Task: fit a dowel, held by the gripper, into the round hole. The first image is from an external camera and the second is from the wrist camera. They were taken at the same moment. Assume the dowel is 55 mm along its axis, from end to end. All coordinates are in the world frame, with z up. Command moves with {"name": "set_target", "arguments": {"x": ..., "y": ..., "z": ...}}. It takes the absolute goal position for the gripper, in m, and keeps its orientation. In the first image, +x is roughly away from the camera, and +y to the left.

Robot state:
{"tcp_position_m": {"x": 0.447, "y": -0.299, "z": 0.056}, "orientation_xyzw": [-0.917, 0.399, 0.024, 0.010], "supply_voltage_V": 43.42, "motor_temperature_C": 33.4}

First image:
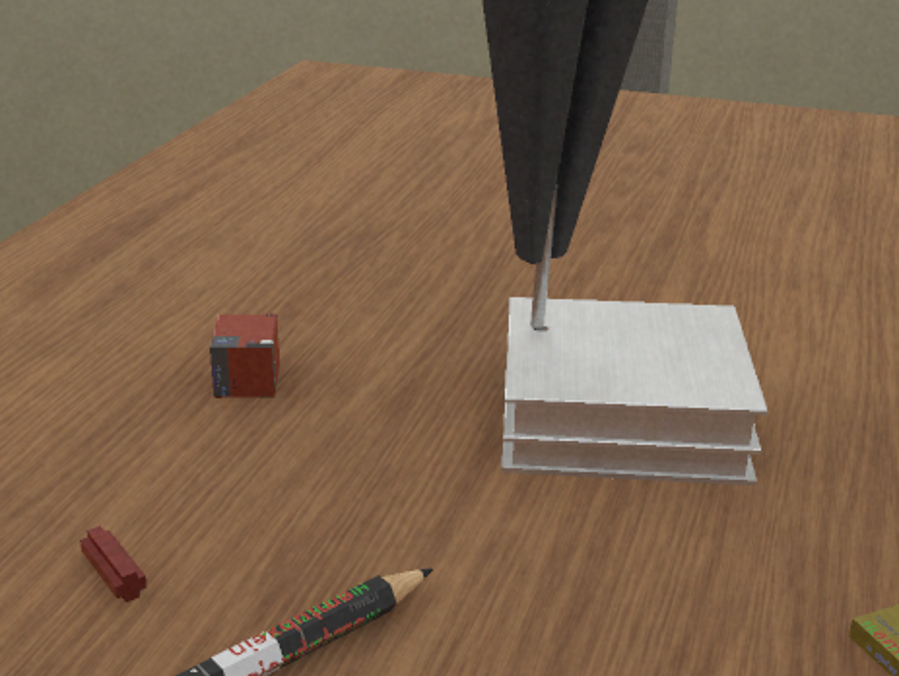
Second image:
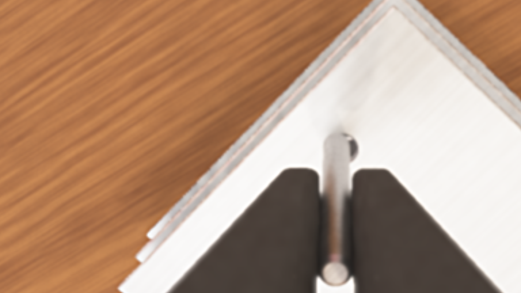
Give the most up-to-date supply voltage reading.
43.42 V
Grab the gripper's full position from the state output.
{"x": 0.447, "y": -0.299, "z": 0.056}
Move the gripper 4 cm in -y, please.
{"name": "set_target", "arguments": {"x": 0.447, "y": -0.339, "z": 0.056}}
